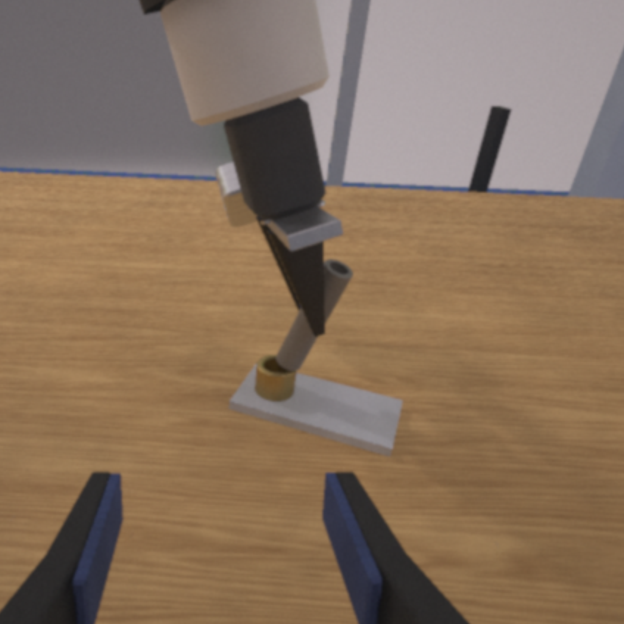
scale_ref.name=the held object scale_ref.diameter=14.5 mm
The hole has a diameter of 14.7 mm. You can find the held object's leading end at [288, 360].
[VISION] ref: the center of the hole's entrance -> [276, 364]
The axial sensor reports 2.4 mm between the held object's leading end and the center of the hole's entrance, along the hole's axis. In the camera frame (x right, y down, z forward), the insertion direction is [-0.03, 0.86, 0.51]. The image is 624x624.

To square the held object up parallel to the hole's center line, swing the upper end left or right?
Left
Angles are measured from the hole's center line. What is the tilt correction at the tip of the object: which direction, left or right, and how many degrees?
Right, 17°
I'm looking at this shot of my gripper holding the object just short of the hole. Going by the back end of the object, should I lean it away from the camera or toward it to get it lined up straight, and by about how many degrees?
Away from the camera, 8°
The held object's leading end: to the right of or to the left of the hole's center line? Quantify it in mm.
6 mm right
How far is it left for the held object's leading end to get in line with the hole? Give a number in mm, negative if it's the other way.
+6
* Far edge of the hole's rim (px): [277, 357]
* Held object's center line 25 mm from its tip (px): [307, 326]
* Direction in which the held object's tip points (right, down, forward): [-0.29, 0.72, 0.63]
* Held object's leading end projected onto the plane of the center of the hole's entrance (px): [288, 364]
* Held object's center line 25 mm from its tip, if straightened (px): [293, 319]
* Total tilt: 18°
